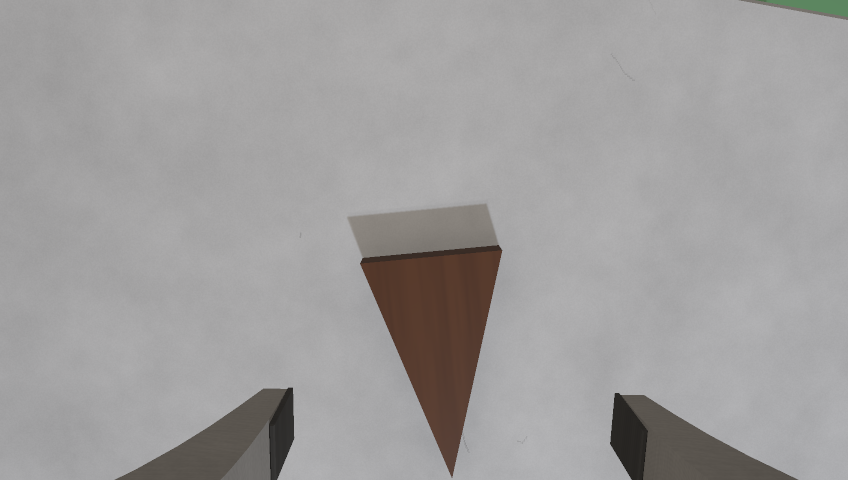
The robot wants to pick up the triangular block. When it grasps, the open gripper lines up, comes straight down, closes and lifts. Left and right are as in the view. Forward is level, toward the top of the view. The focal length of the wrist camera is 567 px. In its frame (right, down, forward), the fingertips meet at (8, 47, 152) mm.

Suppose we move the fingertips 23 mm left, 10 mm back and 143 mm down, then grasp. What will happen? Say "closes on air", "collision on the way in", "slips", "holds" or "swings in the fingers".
collision on the way in

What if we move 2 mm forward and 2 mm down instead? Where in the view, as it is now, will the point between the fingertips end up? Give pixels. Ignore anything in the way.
(452, 407)

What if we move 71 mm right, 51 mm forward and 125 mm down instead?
(591, 183)
